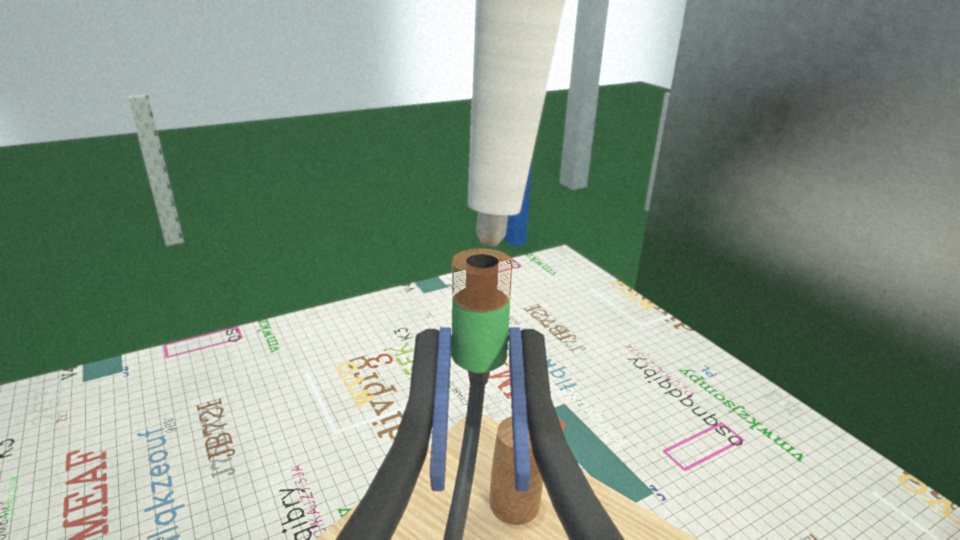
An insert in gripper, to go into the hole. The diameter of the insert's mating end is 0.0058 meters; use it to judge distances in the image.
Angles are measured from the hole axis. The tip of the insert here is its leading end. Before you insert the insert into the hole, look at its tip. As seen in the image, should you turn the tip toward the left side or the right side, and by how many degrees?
The right side, 4 degrees
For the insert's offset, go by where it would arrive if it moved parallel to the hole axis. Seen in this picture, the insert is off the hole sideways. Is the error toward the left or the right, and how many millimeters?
Toward the right, 1.3 mm
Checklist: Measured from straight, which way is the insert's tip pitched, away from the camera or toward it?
The tip is pitched 4° away from the camera.
